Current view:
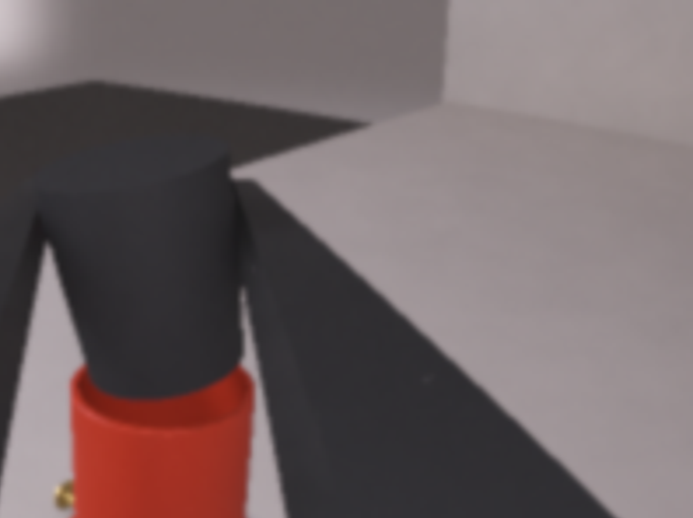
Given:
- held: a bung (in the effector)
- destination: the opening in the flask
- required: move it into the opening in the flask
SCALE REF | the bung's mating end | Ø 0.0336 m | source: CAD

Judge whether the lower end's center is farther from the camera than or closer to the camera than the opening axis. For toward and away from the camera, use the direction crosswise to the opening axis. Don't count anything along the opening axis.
closer
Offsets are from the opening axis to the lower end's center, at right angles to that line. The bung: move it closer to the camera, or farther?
Farther
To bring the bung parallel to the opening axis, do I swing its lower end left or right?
left
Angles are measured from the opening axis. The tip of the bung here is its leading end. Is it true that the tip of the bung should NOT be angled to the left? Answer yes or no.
no
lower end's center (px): x=166, y=359
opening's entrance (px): x=162, y=383
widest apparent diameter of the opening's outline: 170 px
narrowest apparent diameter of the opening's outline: 83 px
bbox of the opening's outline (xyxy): [77, 345, 247, 428]
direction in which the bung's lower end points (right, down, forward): [0.18, 0.94, 0.30]
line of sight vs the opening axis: 61°
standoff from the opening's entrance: 6.7 mm
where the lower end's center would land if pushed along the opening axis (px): x=166, y=389
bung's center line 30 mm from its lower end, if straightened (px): x=168, y=211
